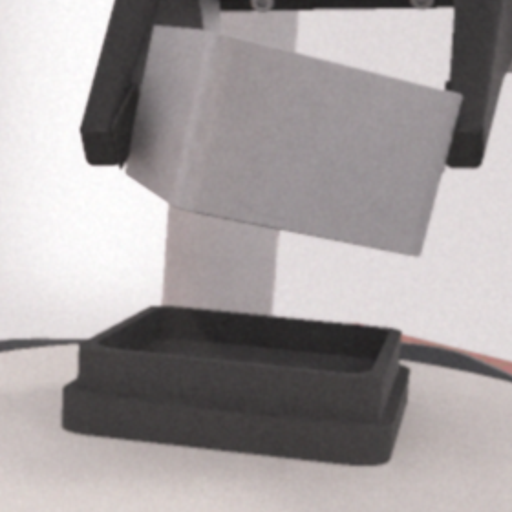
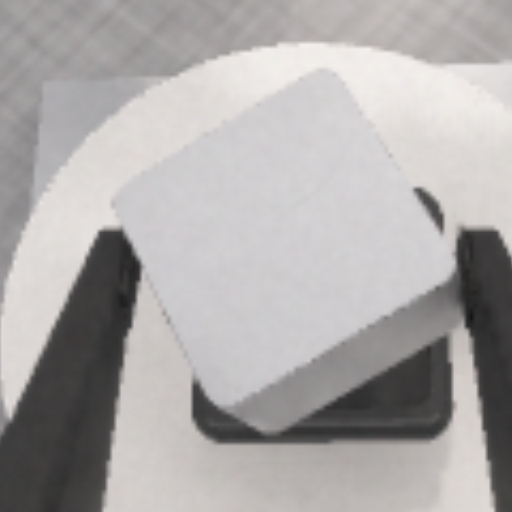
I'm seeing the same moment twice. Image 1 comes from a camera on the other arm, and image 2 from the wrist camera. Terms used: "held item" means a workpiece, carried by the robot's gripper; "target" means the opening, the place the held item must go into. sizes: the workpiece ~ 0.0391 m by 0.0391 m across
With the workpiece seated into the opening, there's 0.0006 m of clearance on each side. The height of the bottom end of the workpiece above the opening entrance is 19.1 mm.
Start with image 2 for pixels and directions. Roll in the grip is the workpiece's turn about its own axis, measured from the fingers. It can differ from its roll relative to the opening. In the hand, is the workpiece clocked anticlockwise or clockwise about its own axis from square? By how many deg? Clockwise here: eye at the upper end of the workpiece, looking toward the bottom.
anticlockwise, 28°
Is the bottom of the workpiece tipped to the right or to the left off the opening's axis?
right
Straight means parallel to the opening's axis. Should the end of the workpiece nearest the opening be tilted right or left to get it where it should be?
left
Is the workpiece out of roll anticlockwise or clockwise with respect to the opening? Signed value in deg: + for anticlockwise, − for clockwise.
28
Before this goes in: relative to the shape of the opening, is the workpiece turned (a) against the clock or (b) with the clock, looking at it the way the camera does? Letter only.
a
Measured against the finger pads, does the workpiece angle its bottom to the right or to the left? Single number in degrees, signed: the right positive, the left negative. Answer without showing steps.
13
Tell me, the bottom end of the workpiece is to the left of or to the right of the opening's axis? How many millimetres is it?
left, 0.6 mm
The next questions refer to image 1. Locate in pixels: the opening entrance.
(253, 336)
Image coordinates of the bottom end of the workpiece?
(265, 213)
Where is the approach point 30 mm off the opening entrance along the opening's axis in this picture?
(266, 142)
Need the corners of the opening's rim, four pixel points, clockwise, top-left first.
(89, 346), (161, 306), (391, 329), (369, 375)
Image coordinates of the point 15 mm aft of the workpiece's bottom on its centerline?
(287, 117)
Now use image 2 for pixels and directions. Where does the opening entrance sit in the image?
(318, 300)
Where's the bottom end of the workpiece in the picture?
(311, 279)
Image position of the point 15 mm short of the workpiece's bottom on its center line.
(289, 249)
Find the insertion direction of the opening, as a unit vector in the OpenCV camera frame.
[0.07, 0.34, 0.94]
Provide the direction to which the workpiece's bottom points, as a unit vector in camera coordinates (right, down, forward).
[0.23, 0.32, 0.92]
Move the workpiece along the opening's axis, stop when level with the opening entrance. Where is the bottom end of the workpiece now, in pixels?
(317, 312)
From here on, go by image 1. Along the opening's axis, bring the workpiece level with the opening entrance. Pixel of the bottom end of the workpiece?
(257, 334)
